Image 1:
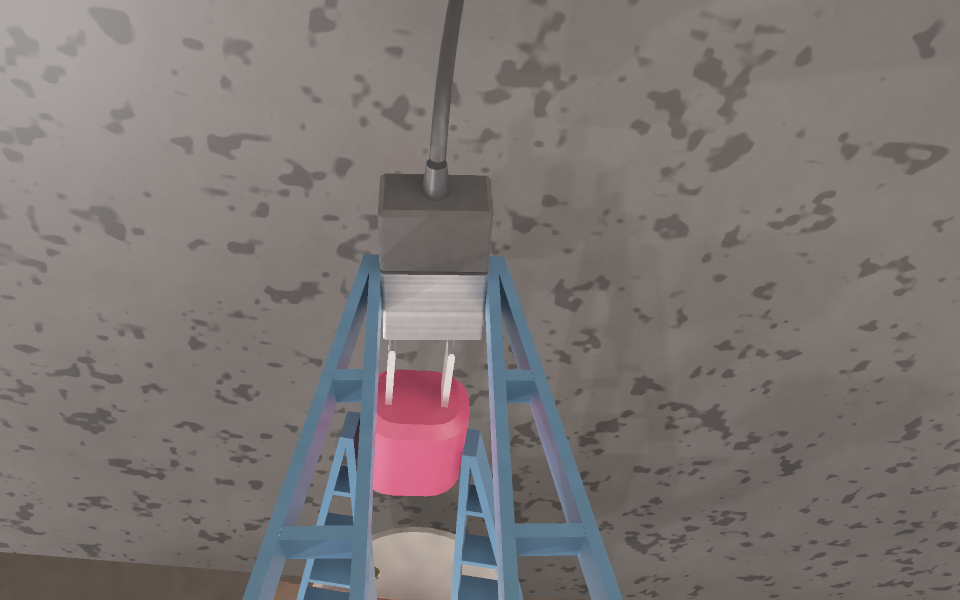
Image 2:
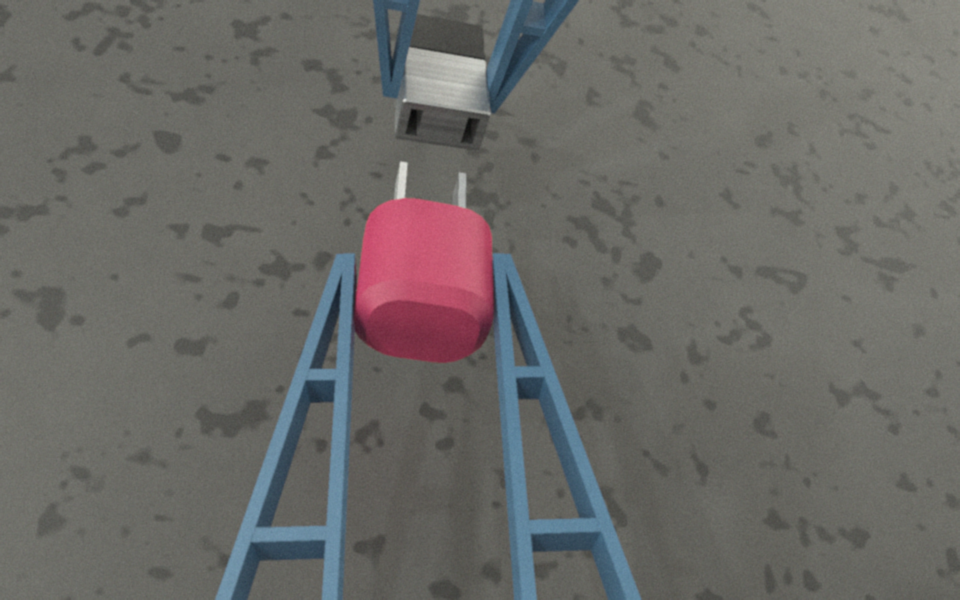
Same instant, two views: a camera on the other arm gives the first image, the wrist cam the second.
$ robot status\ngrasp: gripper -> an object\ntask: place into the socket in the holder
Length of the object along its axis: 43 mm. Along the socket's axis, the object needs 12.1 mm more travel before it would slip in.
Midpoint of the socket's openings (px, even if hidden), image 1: (432, 319)
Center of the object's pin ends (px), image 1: (422, 343)
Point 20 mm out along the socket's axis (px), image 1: (431, 381)
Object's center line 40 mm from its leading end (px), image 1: (410, 457)
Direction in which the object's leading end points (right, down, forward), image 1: [0.12, -0.75, -0.65]
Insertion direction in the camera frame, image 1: [0.06, -0.69, -0.72]
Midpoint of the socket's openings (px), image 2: (442, 126)
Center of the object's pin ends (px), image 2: (430, 177)
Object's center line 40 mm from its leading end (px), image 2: (423, 319)
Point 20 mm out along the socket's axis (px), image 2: (444, 192)
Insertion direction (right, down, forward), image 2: [-0.05, -0.81, 0.59]
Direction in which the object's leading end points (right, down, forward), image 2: [-0.01, -0.75, 0.66]
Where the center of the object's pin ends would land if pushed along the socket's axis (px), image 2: (429, 139)
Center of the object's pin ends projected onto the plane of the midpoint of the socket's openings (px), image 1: (422, 304)
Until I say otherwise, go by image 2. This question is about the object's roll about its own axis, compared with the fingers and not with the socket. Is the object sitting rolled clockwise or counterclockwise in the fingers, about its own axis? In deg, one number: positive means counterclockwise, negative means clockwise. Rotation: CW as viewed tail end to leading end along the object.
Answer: -10
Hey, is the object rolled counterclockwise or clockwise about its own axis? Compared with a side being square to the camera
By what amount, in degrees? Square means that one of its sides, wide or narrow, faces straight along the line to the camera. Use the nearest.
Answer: Clockwise, 9°
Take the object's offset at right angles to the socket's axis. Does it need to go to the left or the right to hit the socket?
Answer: right
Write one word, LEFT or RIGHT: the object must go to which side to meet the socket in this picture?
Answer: RIGHT
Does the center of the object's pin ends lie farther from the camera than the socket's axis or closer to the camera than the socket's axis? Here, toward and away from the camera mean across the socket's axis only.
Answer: Farther
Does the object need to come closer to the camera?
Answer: Yes.
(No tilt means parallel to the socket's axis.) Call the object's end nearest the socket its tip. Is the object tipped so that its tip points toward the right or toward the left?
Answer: Its tip points toward the right.
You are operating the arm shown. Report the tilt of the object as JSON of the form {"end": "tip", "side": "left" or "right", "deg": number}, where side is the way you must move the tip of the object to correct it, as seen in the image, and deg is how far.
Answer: {"end": "tip", "side": "left", "deg": 3}
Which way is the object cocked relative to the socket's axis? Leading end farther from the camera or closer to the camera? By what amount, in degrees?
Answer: Farther, 5°
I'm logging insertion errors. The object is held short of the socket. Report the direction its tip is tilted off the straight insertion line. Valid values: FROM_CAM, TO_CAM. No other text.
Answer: FROM_CAM
